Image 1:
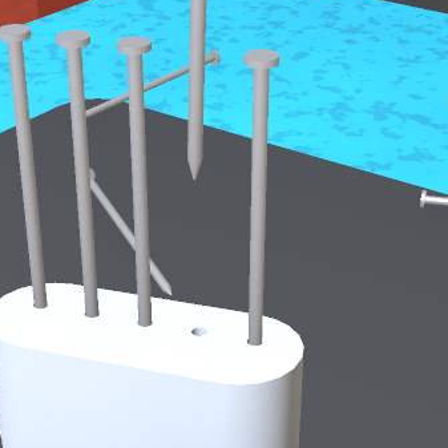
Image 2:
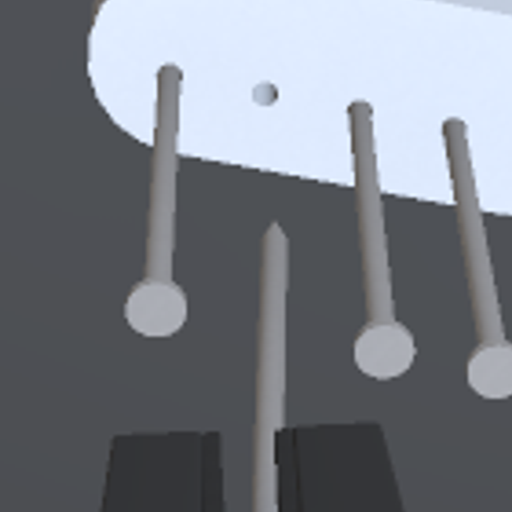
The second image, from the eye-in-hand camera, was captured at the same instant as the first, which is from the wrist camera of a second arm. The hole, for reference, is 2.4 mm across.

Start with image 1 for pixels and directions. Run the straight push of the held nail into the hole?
No. Swing the held nail's back end 2.4 degrees toward the camera, pivoting on its leading end. Shift the held nail 0.1 cm right. Then push it straight in.
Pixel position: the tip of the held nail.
x=194, y=179
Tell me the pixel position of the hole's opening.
x=199, y=331
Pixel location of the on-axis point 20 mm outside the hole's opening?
x=198, y=213
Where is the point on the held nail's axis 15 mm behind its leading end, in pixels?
x=196, y=74
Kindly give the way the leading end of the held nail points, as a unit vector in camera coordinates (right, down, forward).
[-0.02, 0.85, 0.53]
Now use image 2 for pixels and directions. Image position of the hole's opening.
x=264, y=94
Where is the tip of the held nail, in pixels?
x=274, y=222
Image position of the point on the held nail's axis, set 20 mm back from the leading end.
x=271, y=353
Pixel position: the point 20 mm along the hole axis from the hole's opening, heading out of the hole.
x=267, y=191
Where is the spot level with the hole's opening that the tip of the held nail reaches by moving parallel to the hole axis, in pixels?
x=271, y=98
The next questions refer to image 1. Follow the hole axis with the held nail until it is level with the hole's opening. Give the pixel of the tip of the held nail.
x=196, y=330
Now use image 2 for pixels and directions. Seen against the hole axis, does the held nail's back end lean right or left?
left
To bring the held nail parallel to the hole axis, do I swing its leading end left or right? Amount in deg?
1.6 degrees left
